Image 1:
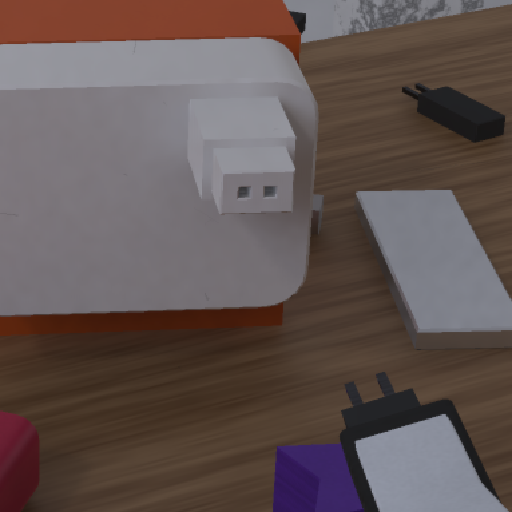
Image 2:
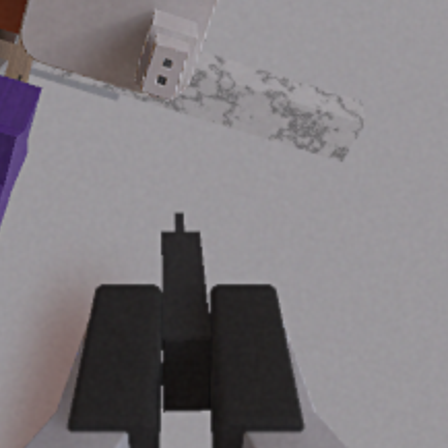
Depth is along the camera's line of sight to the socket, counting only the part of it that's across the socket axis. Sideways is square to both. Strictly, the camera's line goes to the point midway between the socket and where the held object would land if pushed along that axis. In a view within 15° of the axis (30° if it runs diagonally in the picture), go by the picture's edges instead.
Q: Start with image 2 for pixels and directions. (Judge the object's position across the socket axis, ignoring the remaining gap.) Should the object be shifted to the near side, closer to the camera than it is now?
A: Yes

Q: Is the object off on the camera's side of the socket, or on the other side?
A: the other side

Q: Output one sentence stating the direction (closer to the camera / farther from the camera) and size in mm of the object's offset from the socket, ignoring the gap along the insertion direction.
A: The object is 5 mm farther from the camera.

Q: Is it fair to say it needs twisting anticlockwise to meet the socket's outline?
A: No

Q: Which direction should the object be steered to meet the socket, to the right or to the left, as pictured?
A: It should be steered to the left.

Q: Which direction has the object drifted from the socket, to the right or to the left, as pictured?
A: It has drifted to the right.

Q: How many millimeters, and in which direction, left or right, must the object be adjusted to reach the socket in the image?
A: 5 mm, left

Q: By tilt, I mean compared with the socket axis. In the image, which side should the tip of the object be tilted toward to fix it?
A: Right
